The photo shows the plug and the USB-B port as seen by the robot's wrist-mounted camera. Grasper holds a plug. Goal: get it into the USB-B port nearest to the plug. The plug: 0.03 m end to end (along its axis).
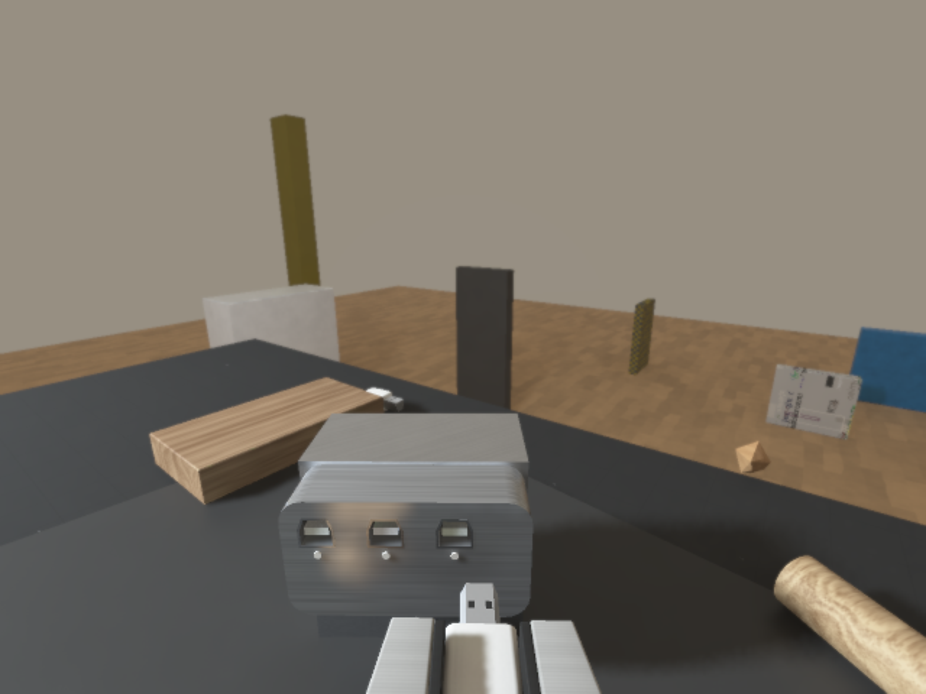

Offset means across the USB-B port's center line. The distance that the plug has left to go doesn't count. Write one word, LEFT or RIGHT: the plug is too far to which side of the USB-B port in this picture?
RIGHT
